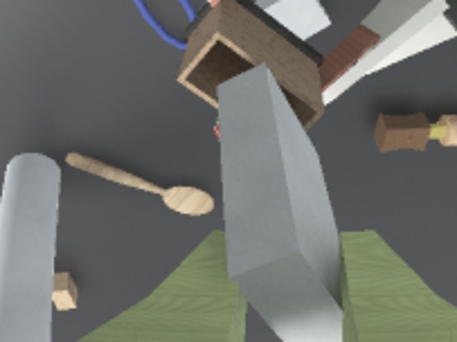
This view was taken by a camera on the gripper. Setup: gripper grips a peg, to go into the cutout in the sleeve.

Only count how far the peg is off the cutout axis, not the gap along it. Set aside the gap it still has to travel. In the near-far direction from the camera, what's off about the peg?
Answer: It's too far from the camera.
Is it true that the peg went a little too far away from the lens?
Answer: Yes
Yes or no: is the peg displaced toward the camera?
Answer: No
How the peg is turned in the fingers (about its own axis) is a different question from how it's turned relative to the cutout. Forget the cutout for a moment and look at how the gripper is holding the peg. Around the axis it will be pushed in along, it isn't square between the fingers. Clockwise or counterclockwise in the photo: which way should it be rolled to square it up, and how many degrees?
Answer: clockwise, 24.9 degrees
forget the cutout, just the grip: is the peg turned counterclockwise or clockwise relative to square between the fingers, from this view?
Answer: counterclockwise
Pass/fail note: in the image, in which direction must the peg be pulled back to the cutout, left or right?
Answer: Left
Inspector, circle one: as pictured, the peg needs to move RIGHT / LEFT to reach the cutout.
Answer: Left
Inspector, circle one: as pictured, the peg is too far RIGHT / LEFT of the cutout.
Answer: Right
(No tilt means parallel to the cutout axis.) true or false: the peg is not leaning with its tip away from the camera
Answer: true
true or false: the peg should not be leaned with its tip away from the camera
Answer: false
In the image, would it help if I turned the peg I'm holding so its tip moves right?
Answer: Yes
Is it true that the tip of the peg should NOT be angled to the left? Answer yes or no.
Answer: yes
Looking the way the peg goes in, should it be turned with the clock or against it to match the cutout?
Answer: Against it
